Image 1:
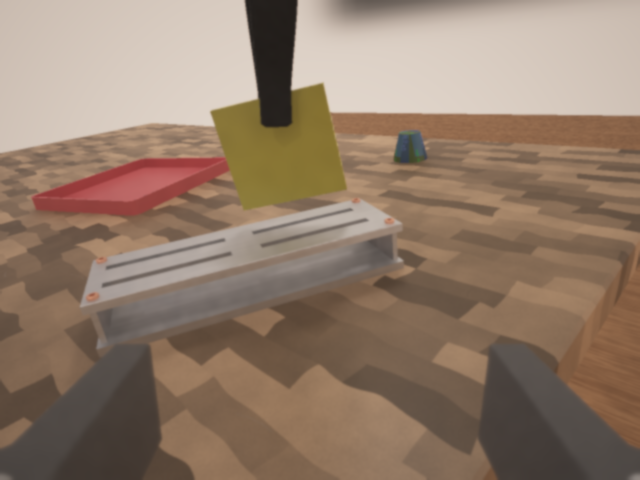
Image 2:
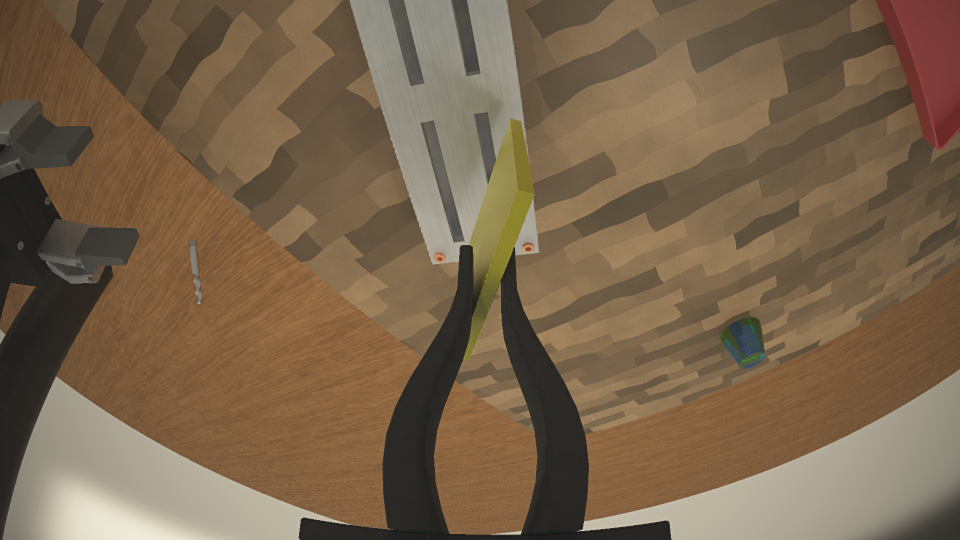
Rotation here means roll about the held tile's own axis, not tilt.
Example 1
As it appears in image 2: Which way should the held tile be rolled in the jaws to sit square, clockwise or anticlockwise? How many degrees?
16 degrees anticlockwise

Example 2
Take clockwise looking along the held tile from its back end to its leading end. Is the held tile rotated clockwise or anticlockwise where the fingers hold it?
Clockwise

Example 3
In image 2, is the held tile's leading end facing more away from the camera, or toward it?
Away

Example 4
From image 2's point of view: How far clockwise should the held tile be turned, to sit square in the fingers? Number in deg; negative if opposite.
-16
